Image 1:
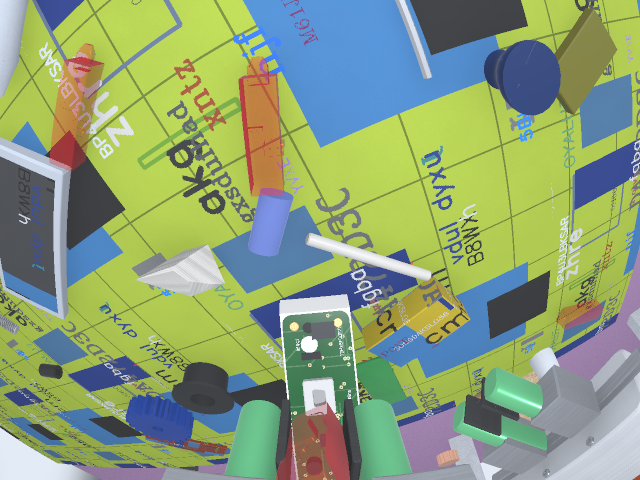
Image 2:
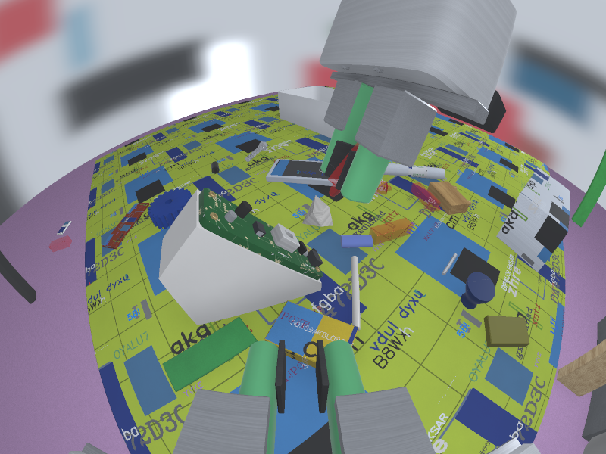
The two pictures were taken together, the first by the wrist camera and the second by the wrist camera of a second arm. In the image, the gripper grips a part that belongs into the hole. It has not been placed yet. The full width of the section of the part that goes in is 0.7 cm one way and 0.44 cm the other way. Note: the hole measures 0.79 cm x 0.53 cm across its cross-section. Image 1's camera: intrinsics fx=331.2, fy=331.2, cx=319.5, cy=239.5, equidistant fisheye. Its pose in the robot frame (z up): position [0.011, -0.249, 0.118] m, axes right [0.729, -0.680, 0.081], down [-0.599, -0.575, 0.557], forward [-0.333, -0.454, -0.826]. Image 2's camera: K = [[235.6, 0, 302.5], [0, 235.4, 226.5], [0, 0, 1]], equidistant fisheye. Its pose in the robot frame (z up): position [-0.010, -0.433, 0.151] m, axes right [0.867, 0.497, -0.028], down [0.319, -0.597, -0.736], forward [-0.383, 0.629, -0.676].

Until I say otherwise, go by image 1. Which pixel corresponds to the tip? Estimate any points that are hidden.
[320, 417]

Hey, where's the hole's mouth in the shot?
[319, 397]

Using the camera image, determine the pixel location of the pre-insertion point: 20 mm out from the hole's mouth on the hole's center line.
[319, 407]

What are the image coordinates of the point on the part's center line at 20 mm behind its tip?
[317, 443]

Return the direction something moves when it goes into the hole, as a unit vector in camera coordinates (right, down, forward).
[-0.01, 0.28, 0.96]

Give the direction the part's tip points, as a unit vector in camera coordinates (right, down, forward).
[0.03, 0.16, 0.99]

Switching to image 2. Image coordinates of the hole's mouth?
[289, 234]

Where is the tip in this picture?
[331, 195]

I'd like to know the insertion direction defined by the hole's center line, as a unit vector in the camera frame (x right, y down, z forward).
[-0.71, 0.66, 0.25]

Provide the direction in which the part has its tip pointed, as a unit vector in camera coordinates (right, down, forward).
[-0.60, 0.74, 0.29]

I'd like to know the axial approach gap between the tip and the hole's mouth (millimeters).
35.7 mm

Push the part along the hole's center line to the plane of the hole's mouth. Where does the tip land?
[289, 234]

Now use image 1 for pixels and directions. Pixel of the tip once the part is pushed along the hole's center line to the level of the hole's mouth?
[319, 397]

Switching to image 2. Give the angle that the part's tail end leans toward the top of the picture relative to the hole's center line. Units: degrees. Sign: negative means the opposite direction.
8

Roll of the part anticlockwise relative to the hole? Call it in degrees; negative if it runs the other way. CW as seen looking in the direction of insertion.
24

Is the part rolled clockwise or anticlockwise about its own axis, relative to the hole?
Anticlockwise

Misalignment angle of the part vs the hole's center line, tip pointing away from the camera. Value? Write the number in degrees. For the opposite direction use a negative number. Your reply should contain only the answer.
3

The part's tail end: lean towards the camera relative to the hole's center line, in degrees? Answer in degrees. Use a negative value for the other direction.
3
